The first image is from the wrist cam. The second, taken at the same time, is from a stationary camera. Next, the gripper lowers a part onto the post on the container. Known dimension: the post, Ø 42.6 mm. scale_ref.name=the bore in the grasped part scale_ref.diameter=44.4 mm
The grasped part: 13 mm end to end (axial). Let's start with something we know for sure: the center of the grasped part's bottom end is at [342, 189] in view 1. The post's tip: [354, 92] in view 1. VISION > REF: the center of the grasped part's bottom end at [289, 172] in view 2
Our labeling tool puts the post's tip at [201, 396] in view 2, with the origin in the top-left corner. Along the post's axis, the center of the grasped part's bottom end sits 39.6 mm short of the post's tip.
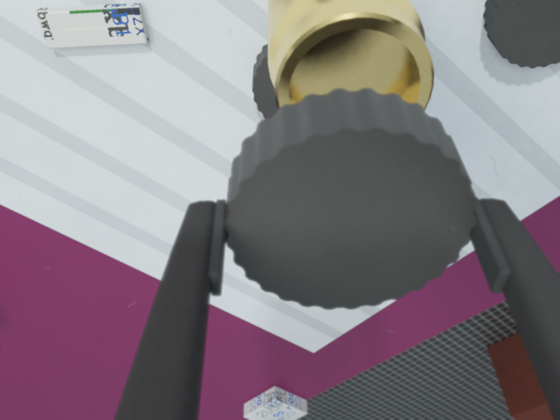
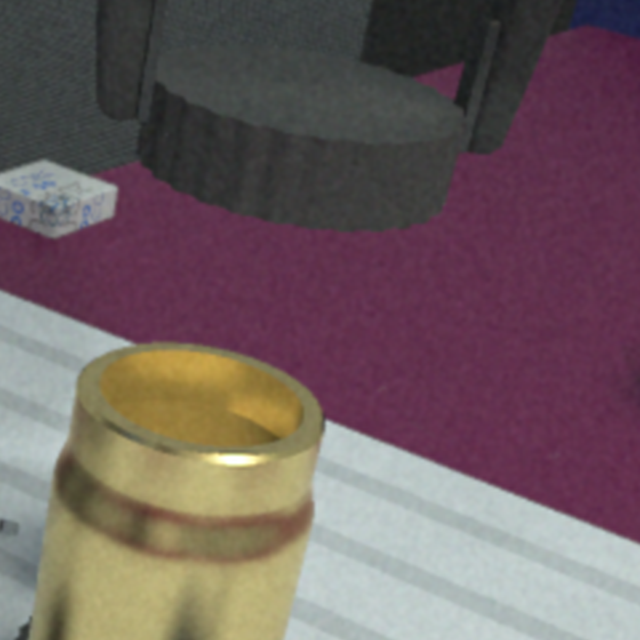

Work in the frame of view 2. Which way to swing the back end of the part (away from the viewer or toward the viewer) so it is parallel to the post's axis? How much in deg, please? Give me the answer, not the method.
0 degrees
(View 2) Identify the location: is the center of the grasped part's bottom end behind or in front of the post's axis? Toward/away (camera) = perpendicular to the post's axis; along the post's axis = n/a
Behind
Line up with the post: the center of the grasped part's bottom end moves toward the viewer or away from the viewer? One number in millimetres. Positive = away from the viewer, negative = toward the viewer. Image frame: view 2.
-2.6
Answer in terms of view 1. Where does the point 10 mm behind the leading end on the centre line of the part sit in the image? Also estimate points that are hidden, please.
[347, 222]
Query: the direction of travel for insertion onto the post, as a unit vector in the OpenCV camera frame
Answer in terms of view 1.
[-0.02, -0.68, 0.73]
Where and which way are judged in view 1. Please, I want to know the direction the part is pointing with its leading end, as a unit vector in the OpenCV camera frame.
[-0.01, -0.67, 0.74]
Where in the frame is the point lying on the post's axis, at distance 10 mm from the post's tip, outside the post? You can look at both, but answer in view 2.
[212, 342]
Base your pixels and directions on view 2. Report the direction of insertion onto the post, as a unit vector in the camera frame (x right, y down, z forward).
[-0.12, 0.85, 0.51]
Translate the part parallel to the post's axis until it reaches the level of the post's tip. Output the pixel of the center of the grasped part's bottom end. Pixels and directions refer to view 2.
[242, 397]
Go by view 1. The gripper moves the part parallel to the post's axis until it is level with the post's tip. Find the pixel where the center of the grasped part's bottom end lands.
[327, 94]
